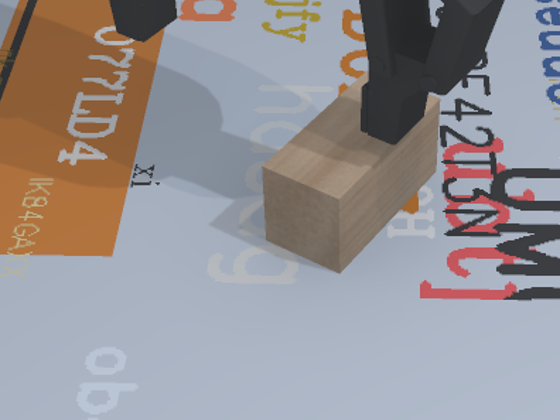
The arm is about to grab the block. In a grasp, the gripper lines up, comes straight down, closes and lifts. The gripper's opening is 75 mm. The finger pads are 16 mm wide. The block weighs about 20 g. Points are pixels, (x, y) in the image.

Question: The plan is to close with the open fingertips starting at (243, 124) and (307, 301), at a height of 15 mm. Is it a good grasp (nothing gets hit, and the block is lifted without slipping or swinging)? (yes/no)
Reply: no
